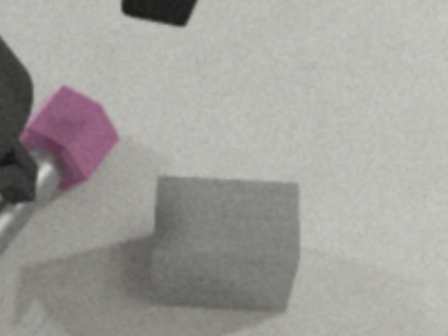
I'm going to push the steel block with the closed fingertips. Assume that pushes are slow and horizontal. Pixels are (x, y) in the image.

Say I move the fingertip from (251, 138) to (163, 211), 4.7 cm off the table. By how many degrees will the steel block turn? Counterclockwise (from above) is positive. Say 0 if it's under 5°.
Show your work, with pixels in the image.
In the image, it goes mostly left.
The center of mass is at (222, 245). Projected to the push's height, it's at (225, 226).
The push's line passes above the center of mass.
Pushing left, above the center of mass, turns it counterclockwise.
Answer: 31
